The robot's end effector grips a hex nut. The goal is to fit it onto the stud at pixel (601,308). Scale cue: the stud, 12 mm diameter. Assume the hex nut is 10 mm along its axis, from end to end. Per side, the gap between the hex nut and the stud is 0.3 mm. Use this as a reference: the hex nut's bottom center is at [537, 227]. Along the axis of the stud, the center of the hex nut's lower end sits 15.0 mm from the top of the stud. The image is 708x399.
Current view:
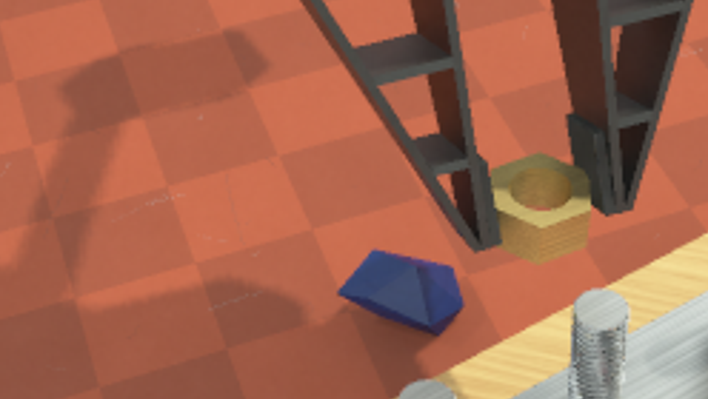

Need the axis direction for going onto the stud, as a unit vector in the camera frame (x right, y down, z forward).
[0.03, 0.63, 0.78]

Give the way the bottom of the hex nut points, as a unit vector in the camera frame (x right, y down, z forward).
[-0.03, 0.64, 0.76]

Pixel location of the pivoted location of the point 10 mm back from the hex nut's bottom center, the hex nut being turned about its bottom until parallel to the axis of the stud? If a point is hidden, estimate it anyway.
[537, 190]

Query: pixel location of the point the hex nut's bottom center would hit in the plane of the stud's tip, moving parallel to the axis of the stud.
[536, 278]

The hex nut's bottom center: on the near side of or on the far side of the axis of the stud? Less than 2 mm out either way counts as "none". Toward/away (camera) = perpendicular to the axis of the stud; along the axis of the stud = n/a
Far side

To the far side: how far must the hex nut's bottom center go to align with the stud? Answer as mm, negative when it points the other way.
-8

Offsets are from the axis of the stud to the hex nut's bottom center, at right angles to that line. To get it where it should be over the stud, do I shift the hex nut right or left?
right

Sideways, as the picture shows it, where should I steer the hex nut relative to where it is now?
Further right

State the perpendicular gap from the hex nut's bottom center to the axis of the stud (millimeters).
16
